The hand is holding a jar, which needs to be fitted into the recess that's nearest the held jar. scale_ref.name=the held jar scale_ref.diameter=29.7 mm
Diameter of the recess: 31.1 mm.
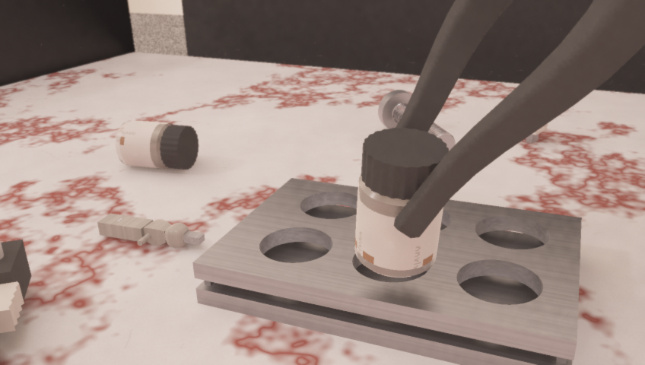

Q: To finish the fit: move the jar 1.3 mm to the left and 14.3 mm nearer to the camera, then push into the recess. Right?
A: Not yet. That move goes the wrong way. Tilt the jar's tail end 3.2 degrees to the left and 7.9 degrees further from the camera, pivoting on its bottom. Shift the jar 1.3 mm to the left and 14.3 mm further from the camera. Then push it straight in.
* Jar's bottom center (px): (394, 254)
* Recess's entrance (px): (391, 261)
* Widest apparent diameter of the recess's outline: 78 px
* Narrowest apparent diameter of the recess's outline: 40 px
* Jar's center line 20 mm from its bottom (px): (399, 209)
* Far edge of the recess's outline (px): (391, 242)
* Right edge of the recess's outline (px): (430, 262)
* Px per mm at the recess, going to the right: 2.5
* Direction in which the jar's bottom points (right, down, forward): [-0.02, 0.86, 0.52]
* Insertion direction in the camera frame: [0.02, 0.92, 0.39]
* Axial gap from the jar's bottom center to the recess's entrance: 11.2 mm
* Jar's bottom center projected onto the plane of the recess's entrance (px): (394, 280)
